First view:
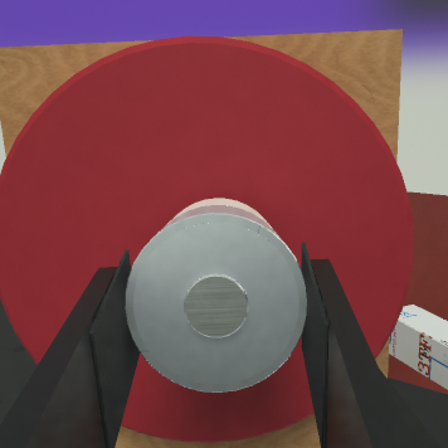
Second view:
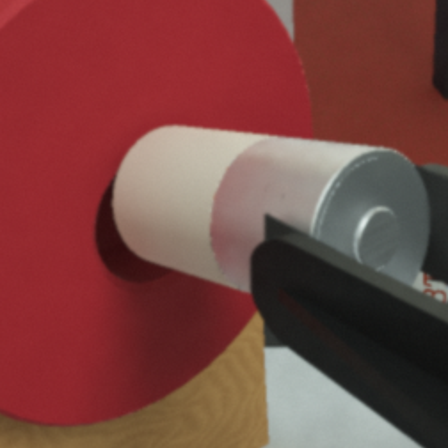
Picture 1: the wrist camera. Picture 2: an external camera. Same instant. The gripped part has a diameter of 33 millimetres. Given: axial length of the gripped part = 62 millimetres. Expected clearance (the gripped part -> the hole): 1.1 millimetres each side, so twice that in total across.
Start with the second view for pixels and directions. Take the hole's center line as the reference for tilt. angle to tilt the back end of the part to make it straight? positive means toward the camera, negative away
-5°
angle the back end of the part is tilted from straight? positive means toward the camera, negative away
+5°
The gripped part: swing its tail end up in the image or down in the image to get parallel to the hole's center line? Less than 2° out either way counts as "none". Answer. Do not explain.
down
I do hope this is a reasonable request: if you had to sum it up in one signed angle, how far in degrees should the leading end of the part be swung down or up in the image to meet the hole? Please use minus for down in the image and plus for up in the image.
+8°
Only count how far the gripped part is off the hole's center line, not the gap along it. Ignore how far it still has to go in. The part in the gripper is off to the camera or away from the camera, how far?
To the camera, 5.1 mm.
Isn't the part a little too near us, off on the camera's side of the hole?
Yes
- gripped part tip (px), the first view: (218, 258)
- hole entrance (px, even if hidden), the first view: (219, 281)
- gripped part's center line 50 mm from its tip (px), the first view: (216, 293)
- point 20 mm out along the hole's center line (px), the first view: (217, 307)
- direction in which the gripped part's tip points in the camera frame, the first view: [-0.01, -0.17, 0.99]
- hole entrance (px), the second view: (159, 219)
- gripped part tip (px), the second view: (169, 194)
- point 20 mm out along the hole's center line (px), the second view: (212, 246)
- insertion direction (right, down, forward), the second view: [-0.57, -0.30, 0.76]
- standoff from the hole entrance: 4.9 mm
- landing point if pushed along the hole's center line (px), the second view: (157, 189)
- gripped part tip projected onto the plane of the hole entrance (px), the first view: (219, 253)
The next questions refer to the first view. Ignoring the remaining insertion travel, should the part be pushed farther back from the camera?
Yes.
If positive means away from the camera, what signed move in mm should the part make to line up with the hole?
+8.2 mm
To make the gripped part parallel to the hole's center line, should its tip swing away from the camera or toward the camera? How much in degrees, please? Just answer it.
toward, 10°
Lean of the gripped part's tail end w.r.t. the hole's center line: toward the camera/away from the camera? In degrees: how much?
toward, 10°
